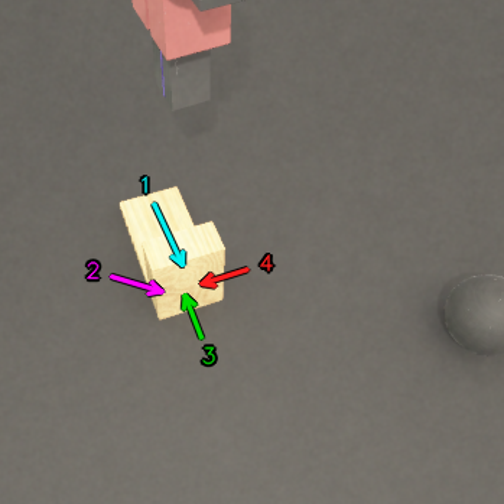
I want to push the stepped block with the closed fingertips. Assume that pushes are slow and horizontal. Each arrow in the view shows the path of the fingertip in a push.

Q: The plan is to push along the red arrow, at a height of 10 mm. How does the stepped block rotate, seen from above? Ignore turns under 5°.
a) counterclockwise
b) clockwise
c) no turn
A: b
